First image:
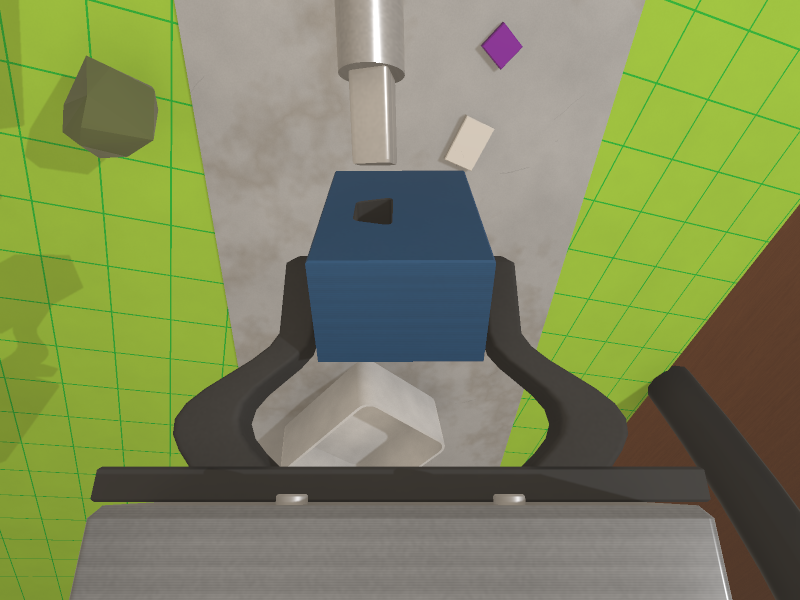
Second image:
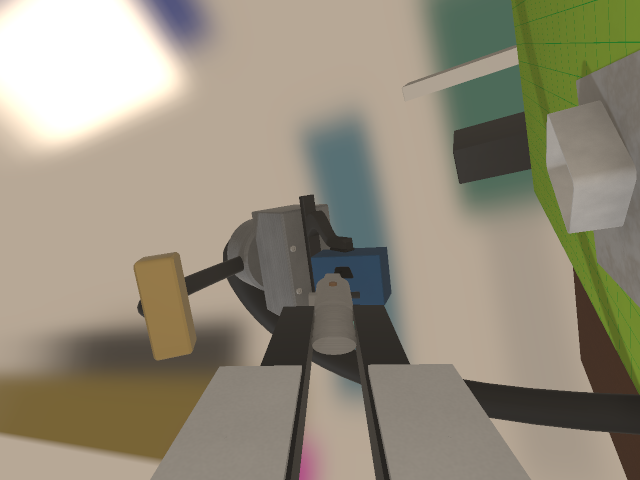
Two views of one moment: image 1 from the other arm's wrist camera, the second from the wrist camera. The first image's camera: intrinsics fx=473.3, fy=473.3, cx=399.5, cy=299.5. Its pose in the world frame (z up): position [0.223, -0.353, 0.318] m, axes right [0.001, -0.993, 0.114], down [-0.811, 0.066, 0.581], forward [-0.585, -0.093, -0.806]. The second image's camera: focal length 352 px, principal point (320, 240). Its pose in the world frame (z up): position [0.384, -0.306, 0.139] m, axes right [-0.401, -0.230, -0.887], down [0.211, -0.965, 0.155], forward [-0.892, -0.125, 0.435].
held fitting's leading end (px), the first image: (375, 164)
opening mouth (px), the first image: (373, 210)
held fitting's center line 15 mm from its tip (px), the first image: (372, 78)
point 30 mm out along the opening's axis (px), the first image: (367, 47)
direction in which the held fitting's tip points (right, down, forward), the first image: [0.02, 0.97, 0.23]
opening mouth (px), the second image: (342, 272)
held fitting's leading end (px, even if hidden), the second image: (332, 279)
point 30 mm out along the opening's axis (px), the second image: (326, 287)
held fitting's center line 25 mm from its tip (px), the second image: (333, 290)
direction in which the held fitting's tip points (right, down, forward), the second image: [0.03, -0.15, 0.99]
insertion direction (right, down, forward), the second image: [0.37, -0.21, 0.90]
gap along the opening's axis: 10.8 mm
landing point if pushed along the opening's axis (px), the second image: (338, 273)
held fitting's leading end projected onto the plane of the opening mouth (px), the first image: (376, 216)
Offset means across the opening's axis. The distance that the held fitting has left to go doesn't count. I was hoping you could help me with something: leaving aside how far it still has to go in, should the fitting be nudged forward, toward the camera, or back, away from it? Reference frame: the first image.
back
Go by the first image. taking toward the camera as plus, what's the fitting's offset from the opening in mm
+3.2 mm
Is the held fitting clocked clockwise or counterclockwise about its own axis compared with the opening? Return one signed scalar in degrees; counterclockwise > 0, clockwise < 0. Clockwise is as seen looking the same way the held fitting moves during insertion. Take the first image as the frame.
-6
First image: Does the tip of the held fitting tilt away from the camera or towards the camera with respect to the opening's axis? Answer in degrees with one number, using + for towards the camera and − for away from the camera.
21
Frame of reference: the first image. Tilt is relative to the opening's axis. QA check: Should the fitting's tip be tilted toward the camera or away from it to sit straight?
The tip should be tilted 21° away from the camera.
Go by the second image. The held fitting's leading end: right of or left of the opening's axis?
left
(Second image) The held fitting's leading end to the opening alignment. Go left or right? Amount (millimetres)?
3.0 mm right
